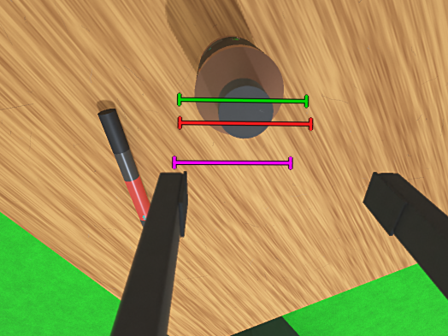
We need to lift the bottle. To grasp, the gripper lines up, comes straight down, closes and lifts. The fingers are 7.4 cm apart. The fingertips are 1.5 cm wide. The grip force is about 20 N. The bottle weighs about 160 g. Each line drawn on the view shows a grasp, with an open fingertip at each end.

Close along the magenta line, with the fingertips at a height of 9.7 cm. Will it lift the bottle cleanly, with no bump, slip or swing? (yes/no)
no
